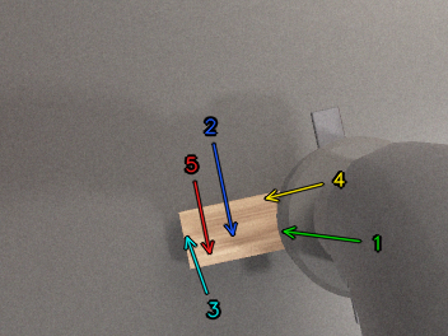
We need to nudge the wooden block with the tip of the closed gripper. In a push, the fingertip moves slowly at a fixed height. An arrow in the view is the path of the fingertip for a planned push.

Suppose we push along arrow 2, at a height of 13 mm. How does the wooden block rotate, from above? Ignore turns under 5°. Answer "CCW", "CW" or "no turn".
CCW
